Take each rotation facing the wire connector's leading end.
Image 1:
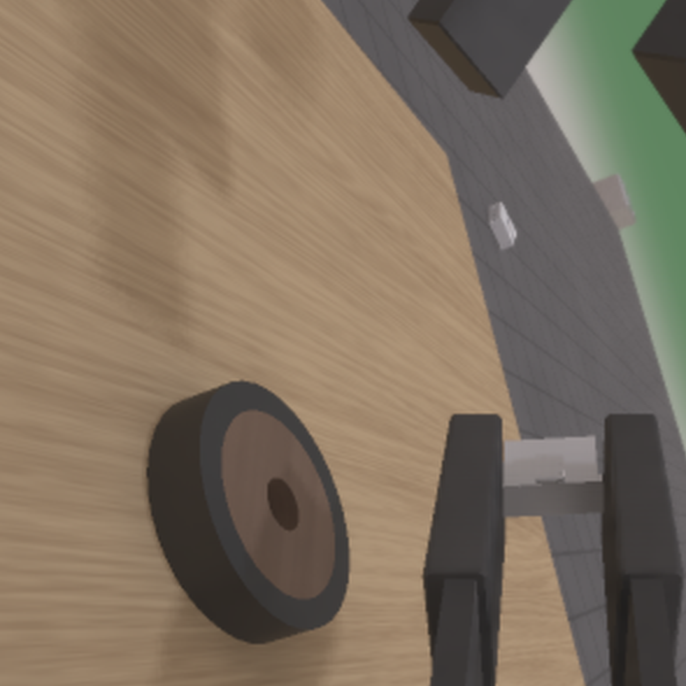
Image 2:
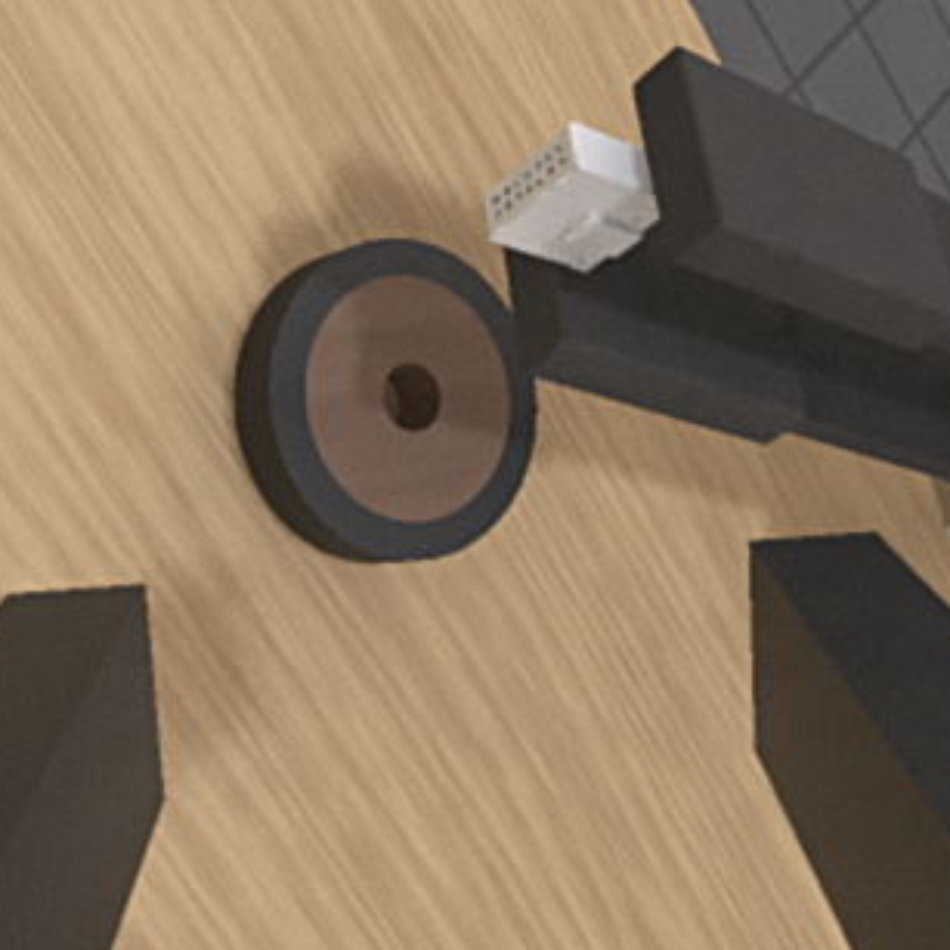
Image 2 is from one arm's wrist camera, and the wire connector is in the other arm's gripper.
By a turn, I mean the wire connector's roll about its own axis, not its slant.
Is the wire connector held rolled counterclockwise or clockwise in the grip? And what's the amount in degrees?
clockwise, 3°
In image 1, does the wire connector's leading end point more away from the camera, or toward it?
away
